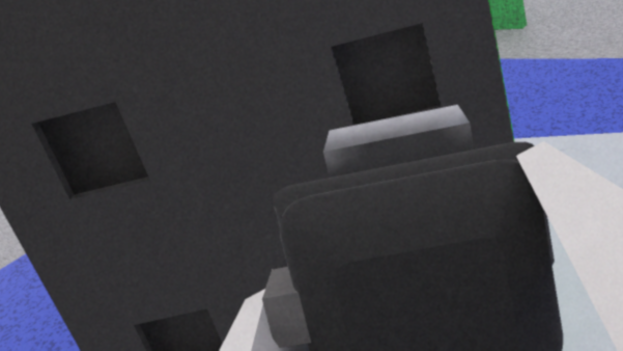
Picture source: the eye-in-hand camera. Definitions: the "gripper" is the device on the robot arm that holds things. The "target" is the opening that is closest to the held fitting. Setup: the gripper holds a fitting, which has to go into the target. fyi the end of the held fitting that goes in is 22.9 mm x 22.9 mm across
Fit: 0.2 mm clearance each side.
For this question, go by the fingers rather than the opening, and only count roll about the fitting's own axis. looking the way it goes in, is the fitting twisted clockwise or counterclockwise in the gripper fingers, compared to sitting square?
clockwise

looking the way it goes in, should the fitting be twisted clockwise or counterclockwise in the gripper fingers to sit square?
counterclockwise

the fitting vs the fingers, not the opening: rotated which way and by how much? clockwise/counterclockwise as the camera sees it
clockwise, 20°

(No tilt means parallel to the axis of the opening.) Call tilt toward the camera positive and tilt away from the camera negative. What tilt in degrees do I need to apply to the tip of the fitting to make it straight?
+9°

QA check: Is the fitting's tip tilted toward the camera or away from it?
The tip is tilted 9° away from the camera.

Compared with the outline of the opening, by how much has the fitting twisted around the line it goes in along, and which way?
Clockwise, 2°.

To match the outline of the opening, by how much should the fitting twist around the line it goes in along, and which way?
Anticlockwise, 2°.

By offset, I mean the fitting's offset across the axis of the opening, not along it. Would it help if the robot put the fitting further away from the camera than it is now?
No

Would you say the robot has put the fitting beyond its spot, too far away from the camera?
Yes
